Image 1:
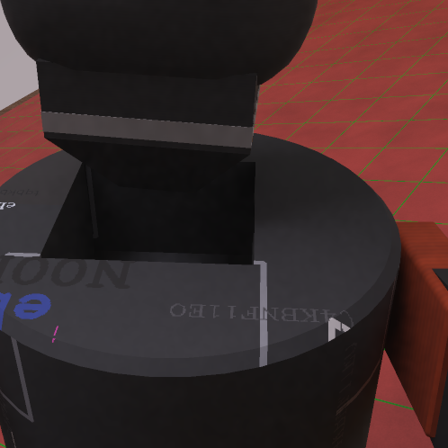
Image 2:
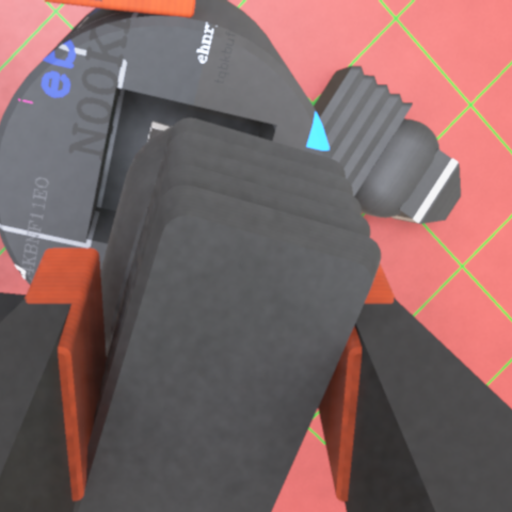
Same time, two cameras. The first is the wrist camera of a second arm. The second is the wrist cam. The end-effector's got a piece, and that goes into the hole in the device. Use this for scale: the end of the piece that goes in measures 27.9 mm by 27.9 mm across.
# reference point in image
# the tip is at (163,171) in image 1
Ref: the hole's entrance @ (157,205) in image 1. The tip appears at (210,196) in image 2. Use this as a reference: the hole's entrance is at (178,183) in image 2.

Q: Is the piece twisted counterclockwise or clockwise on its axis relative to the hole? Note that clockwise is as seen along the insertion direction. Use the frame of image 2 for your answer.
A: clockwise
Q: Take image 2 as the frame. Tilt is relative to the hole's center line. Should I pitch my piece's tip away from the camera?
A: Yes.
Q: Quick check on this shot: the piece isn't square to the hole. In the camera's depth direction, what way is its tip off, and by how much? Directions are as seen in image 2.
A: Toward the camera, 2°
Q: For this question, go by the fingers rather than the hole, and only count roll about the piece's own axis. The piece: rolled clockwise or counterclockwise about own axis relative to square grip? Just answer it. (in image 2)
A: clockwise
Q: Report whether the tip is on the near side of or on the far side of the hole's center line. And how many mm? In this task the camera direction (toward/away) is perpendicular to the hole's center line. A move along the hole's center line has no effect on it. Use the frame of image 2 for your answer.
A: far side, 1.8 mm
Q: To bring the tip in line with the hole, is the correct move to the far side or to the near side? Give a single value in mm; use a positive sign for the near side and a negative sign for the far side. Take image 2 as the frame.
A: 1.8
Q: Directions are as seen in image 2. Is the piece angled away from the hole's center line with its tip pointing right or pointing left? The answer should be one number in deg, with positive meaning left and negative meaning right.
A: -2
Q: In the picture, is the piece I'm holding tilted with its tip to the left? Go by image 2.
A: No
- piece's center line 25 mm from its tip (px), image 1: (163,12)
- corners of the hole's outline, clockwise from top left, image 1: (83,159), (255,162), (253,265), (38,257)
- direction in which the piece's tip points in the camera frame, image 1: [0.00, 0.81, 0.58]
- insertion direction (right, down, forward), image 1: [0.04, 0.82, 0.56]
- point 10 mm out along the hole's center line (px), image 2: (178,200)
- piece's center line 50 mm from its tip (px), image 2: (210,331)
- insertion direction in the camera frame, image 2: [-0.01, -0.42, 0.91]
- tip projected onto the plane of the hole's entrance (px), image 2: (209,192)
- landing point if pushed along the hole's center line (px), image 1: (163,186)
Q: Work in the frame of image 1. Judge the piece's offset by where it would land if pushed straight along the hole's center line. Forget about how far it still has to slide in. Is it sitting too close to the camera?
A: No
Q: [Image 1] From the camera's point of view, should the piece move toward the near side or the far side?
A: Toward the near side.
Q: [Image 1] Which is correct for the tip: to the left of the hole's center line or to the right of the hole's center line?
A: right
